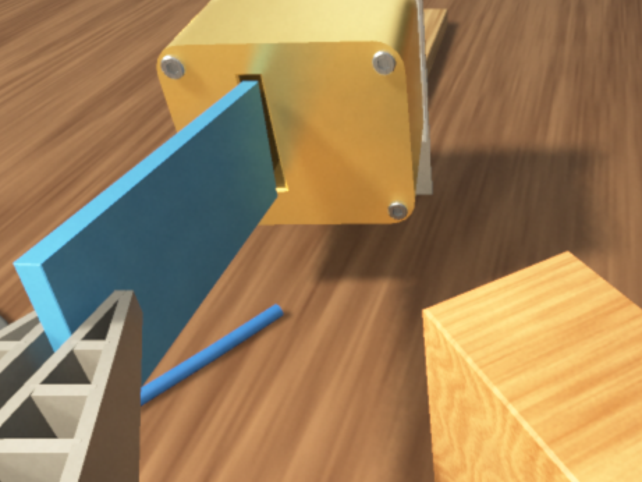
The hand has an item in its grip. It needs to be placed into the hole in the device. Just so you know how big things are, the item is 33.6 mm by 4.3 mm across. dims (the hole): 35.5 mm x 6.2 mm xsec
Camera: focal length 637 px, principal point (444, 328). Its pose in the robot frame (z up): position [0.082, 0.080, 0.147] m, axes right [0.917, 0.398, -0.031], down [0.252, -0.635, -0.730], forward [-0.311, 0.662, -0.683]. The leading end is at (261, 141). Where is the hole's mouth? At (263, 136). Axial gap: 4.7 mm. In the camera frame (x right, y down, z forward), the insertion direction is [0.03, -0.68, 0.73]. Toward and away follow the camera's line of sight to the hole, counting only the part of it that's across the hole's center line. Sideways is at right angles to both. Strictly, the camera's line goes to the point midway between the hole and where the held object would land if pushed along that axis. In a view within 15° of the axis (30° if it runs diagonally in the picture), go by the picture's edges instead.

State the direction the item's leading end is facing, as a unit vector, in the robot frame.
[-0.32, 0.94, -0.13]
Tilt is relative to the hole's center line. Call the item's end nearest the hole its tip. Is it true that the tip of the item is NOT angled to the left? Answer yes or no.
yes
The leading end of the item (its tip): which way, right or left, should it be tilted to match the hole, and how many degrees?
Left, 7°
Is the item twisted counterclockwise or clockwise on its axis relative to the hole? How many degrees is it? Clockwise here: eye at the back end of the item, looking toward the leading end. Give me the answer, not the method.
Clockwise, 1°
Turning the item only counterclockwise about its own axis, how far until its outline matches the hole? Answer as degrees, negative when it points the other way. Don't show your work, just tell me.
+1
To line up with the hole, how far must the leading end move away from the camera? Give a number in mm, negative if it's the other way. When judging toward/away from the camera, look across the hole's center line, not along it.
+1.0
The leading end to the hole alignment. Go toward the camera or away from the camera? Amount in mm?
Away, 1.0 mm
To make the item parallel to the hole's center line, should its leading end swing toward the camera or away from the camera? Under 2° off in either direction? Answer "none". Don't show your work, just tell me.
Toward
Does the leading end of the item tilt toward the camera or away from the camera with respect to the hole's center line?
Away
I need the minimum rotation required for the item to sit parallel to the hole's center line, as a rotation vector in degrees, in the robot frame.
[7, 3, 3]
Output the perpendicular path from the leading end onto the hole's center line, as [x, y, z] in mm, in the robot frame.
[-0.7, -0.3, -0.7]
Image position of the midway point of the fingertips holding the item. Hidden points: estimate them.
(105, 301)
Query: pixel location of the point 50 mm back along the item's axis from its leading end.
(190, 218)
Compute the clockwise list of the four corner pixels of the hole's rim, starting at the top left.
(237, 76), (259, 76), (285, 189), (266, 189)
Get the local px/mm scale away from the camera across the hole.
2.9
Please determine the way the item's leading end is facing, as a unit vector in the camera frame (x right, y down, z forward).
[0.09, -0.58, 0.81]
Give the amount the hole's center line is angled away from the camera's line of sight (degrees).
31°
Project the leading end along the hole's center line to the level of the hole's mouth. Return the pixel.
(265, 134)
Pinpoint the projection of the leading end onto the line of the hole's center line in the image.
(259, 144)
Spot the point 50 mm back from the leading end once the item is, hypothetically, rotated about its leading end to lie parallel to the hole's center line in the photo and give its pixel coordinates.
(210, 243)
